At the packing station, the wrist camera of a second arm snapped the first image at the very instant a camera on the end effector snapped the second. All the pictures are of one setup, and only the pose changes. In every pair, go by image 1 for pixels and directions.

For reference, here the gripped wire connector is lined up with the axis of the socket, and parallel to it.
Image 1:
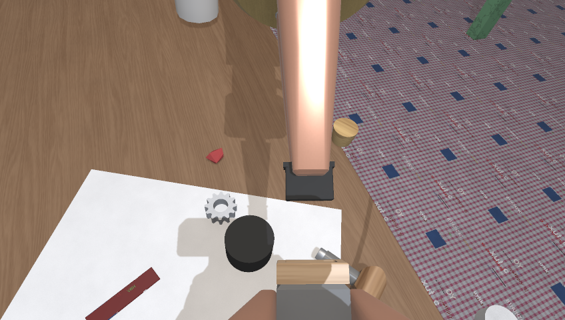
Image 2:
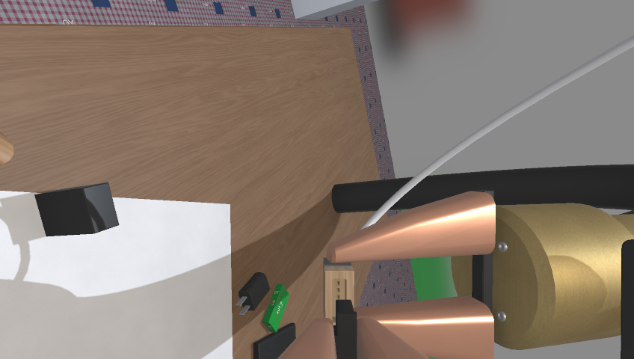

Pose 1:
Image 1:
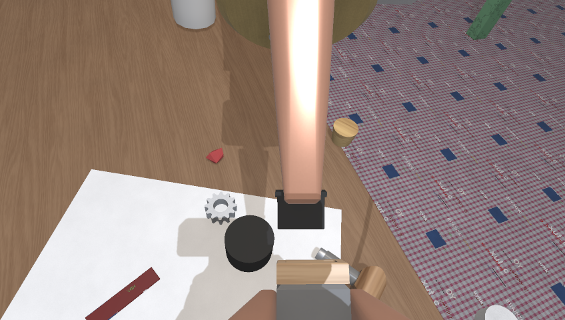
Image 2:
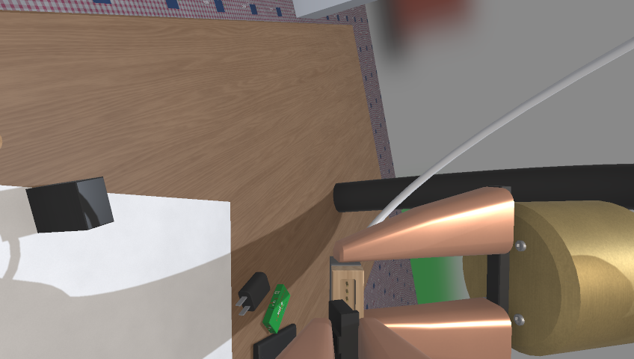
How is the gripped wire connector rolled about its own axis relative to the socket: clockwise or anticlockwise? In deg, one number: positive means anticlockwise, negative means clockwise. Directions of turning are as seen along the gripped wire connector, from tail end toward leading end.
0
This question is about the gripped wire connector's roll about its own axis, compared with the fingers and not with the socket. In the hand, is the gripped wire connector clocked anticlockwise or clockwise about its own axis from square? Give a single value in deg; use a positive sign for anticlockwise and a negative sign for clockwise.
0
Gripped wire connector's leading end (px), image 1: (300, 227)
